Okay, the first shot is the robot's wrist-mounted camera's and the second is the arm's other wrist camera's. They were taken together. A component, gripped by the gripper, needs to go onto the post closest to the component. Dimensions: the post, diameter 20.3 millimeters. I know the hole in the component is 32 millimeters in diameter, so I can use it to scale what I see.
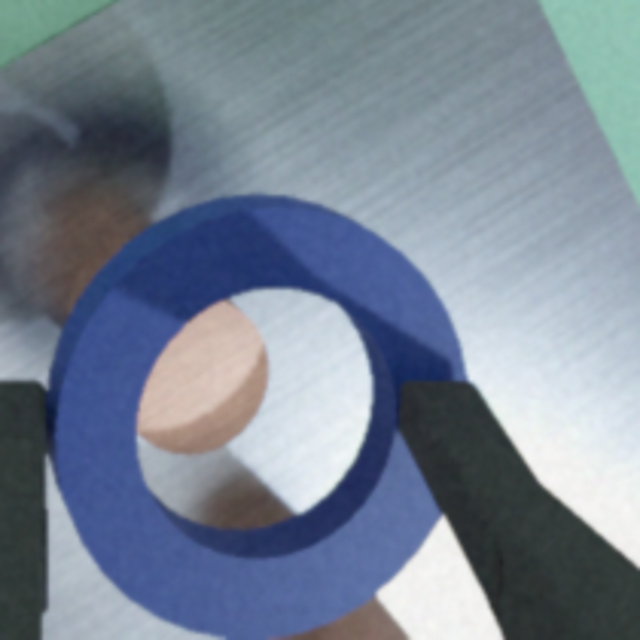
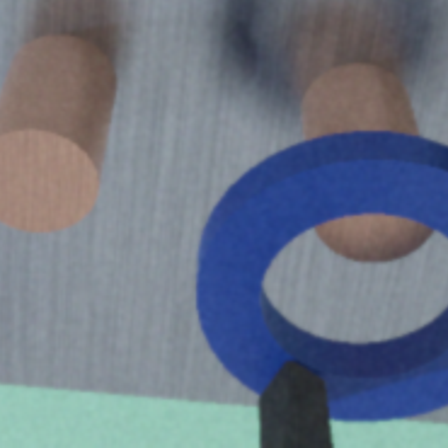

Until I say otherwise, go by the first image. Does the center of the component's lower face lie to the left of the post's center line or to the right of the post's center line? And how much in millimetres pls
Right, 4 mm
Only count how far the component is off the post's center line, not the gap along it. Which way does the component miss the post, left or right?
right
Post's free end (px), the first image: (194, 376)
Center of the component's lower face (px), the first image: (248, 400)
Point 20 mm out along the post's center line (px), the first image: (251, 446)
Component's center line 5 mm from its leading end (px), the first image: (263, 418)
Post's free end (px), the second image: (375, 214)
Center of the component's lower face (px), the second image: (362, 265)
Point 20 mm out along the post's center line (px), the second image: (394, 313)
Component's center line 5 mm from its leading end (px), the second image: (366, 290)
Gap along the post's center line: 7 mm
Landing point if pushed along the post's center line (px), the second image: (357, 231)
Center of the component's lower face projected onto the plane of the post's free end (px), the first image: (227, 376)
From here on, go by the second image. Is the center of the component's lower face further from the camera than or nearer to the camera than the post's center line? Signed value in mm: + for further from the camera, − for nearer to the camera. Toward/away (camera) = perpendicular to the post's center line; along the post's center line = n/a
3
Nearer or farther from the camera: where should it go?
nearer
